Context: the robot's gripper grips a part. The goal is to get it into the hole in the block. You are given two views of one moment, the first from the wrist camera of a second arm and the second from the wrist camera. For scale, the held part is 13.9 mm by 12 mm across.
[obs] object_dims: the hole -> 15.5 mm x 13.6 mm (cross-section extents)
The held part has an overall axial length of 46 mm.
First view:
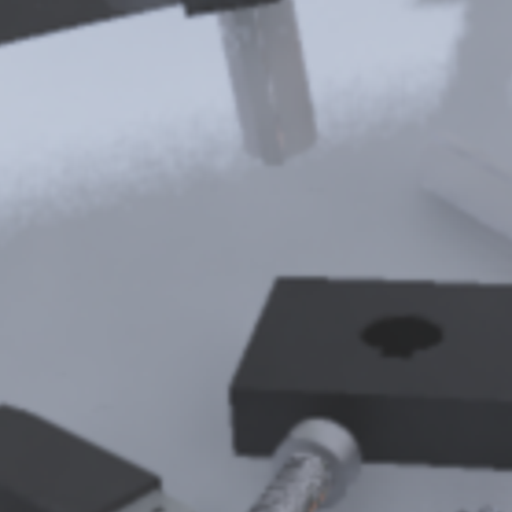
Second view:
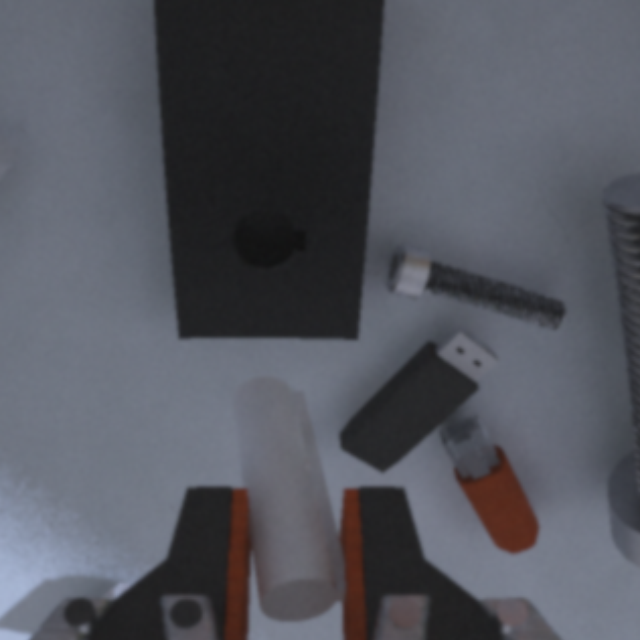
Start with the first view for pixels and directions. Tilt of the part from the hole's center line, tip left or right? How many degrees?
right, 6 degrees
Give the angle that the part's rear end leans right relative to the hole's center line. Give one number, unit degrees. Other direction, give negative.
-6
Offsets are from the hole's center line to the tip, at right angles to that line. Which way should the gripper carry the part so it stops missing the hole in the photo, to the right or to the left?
It should carry it to the right.
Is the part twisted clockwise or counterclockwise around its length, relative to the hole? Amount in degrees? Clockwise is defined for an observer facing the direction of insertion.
counterclockwise, 1 degree
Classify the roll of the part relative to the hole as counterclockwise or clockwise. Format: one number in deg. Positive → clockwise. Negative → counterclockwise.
-1
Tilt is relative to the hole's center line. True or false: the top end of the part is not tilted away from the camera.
True
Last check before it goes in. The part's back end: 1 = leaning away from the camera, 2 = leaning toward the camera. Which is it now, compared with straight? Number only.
2
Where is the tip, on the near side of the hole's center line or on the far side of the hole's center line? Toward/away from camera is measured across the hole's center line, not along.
far side
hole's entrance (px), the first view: [402, 332]
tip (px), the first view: [281, 141]
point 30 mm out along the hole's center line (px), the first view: [397, 164]
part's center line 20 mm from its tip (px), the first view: [259, 29]
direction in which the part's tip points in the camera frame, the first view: [0.19, 0.68, 0.71]
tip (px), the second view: [262, 400]
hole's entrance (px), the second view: [265, 241]
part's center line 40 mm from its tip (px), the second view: [293, 570]
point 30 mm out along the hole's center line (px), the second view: [259, 307]
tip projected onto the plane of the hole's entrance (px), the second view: [267, 313]
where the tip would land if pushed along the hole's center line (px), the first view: [293, 329]
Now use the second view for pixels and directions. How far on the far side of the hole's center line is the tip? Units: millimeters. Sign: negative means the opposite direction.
18.2
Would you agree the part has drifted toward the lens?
No
